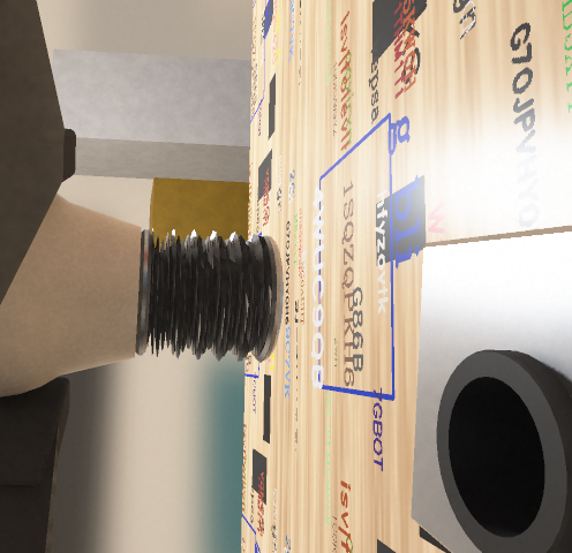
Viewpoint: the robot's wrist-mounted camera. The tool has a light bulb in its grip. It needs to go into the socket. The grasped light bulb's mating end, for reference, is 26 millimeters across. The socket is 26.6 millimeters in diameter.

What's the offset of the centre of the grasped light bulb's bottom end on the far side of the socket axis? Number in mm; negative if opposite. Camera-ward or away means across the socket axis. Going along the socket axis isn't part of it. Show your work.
Leading end at (267, 298), socket at (490, 453)
Gap along the axis ≈ 36.4 mm
Pushed straight in, it lands at (447, 307)
Its miss has a component of 37.4 px farther from the camera
Scale that way ≈ 3.11 px/mm
Offset = 37.4 / 3.11 = 12.0 mm
Answer: 12.0
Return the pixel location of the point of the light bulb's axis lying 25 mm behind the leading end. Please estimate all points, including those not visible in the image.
(142, 292)
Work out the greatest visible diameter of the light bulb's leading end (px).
118
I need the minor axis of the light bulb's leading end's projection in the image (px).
28
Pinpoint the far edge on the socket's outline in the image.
(448, 443)
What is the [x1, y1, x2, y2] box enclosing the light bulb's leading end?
[255, 239, 283, 357]
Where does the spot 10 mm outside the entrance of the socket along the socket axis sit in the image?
(433, 451)
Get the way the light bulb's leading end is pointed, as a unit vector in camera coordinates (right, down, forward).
[1.00, 0.05, 0.02]
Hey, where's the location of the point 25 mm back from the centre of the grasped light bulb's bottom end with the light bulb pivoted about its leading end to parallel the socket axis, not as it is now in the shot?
(142, 292)
